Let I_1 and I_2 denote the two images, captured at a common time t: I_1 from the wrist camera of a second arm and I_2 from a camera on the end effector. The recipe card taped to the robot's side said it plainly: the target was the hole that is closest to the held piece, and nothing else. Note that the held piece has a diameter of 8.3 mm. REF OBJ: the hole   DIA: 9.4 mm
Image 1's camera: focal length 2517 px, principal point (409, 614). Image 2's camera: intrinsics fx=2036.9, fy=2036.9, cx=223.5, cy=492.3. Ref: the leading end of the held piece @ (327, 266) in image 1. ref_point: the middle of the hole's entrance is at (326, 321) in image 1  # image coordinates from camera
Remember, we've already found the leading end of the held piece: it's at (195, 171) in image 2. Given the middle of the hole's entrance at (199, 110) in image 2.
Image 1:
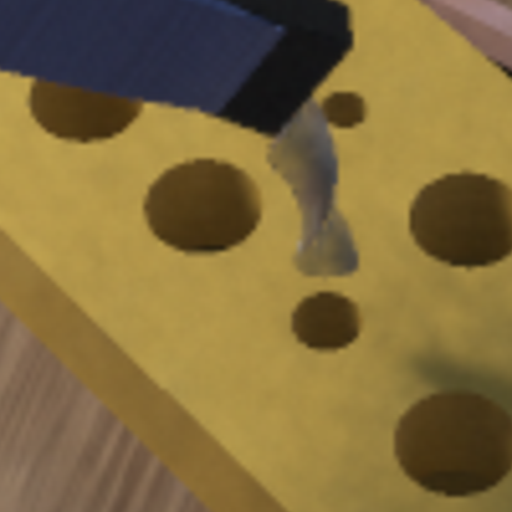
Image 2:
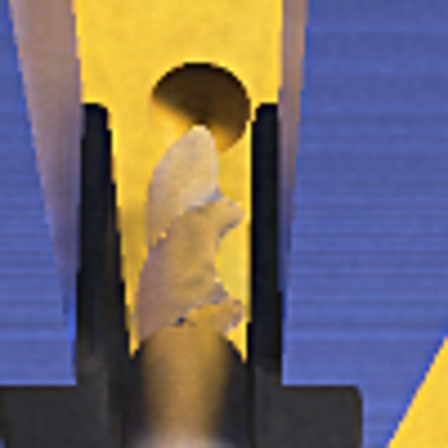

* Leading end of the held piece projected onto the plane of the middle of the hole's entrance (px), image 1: (328, 321)
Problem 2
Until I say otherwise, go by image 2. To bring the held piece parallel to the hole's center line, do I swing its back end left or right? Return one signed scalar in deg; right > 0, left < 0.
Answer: -0.4
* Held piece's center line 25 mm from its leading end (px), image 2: (191, 278)
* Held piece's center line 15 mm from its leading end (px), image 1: (310, 191)
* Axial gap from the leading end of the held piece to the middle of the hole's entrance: 12 mm
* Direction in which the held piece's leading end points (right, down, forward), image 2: [0.00, -0.46, 0.89]
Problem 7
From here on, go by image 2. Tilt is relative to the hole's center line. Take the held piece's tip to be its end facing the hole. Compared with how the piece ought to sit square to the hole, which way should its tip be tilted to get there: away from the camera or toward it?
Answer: Toward it
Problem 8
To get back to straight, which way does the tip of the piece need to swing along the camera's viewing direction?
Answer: Toward the camera
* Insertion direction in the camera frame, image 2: [0.01, -0.57, 0.82]
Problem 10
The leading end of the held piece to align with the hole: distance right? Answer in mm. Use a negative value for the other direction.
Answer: 0
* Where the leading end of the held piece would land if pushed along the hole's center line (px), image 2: (198, 112)
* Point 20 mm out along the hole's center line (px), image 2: (193, 210)
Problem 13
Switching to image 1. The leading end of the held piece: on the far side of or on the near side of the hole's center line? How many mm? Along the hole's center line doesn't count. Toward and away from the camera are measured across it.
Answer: 0 mm
